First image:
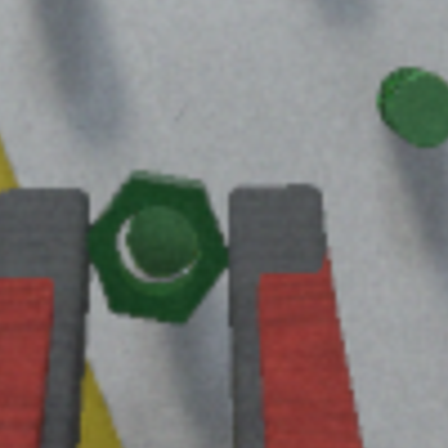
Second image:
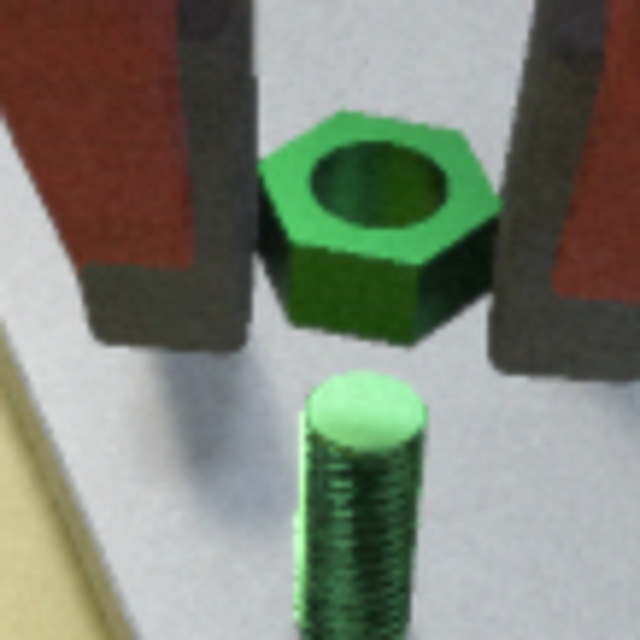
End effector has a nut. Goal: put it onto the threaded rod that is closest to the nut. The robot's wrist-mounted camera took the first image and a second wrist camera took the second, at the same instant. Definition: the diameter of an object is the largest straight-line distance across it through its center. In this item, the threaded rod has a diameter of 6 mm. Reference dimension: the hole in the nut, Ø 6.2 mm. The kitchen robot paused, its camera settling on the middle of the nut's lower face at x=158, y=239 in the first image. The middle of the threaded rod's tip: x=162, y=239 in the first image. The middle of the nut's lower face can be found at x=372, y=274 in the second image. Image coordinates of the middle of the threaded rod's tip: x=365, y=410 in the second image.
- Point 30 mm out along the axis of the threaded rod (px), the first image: x=151, y=295
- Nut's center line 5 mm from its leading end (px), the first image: x=157, y=250
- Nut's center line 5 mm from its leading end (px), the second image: x=379, y=186
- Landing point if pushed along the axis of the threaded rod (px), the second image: x=364, y=398
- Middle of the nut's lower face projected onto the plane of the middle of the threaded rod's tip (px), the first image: x=161, y=228
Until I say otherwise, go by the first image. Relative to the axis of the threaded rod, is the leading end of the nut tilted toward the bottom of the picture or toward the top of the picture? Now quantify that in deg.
2° up
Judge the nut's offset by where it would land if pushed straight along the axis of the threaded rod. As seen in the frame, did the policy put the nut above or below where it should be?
Above
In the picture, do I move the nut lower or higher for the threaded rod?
Move it lower in the picture.
